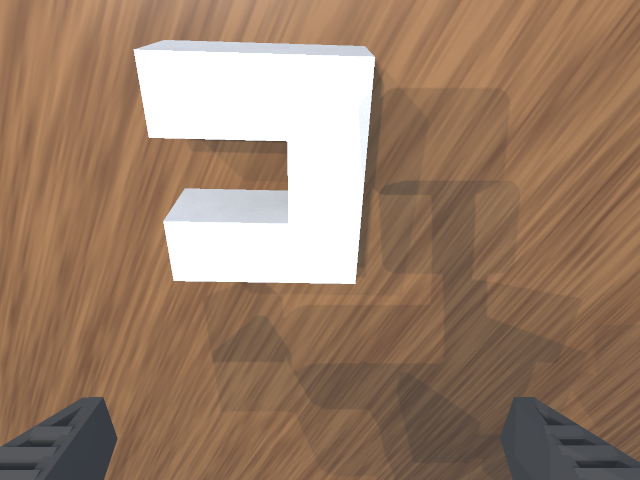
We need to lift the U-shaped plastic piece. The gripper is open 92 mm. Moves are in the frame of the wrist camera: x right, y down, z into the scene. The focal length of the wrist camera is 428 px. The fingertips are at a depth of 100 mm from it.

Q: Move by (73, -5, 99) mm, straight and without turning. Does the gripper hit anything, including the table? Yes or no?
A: No

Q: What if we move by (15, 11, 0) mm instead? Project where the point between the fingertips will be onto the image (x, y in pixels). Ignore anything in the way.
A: (374, 463)

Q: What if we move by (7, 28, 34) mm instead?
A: (335, 463)
